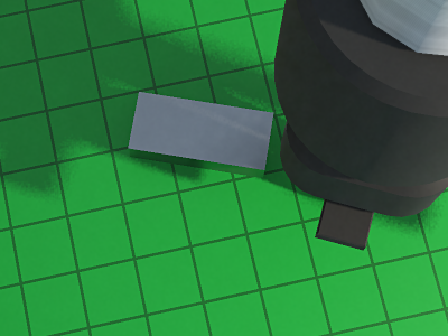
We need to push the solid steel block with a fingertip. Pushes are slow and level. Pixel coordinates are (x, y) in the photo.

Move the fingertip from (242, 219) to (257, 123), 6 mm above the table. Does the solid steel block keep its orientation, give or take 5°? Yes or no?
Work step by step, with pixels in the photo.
In the photo, it goes mostly up.
The center of mass is at (201, 135).
The push's line passes right of the center of mass.
Pushing up, right of the center of mass, turns it counterclockwise.
Answer: No
